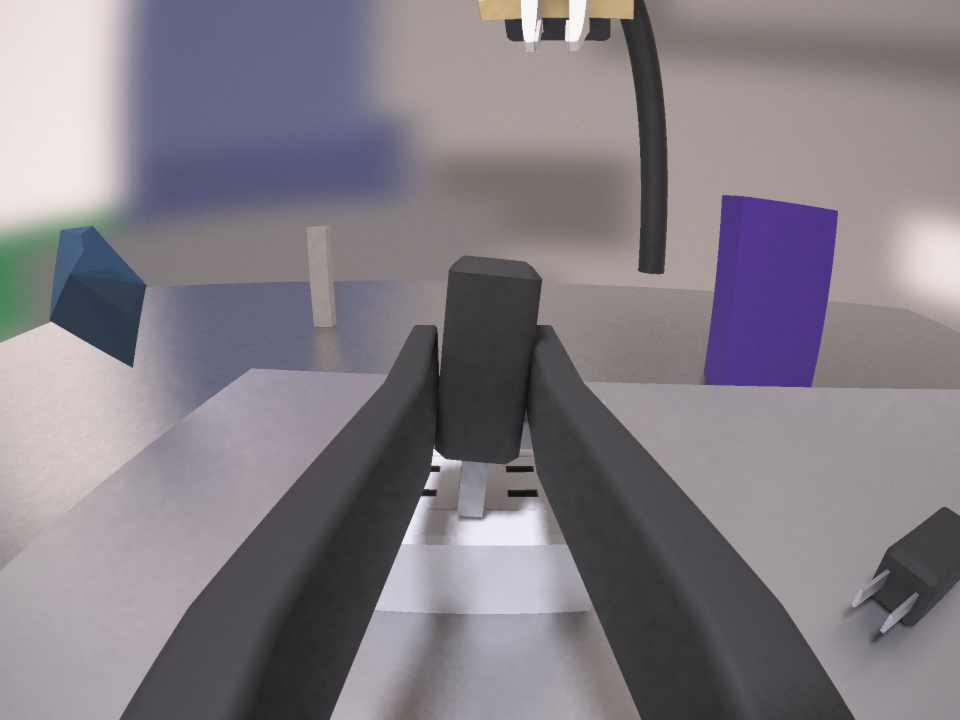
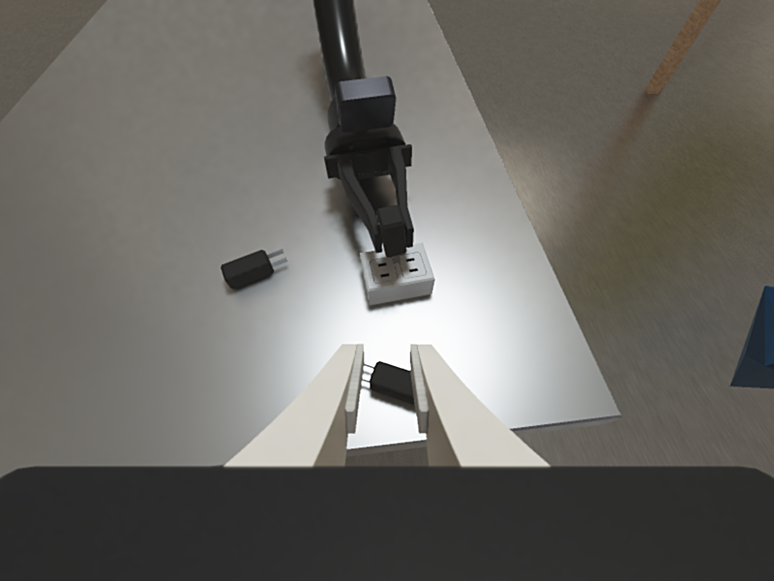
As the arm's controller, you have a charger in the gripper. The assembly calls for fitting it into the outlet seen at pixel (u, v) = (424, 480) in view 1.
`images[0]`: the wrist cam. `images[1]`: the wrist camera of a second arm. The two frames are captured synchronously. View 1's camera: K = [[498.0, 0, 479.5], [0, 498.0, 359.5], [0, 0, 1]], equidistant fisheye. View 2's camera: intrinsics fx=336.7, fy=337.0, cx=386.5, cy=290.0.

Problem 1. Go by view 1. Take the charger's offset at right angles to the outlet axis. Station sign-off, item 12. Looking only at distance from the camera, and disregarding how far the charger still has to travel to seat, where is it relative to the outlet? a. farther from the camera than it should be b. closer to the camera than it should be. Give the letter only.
b
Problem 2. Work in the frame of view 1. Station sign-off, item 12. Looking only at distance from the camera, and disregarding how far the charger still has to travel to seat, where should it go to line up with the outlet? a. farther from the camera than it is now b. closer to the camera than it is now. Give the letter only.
a
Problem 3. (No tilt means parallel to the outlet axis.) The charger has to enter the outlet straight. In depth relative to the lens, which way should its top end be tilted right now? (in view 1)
Toward the lens
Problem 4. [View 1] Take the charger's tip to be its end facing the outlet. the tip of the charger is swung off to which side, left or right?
left
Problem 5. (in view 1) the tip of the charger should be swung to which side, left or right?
right
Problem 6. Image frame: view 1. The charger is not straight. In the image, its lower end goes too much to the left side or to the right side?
left
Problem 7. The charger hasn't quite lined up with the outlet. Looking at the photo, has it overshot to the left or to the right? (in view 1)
It has overshot to the right.
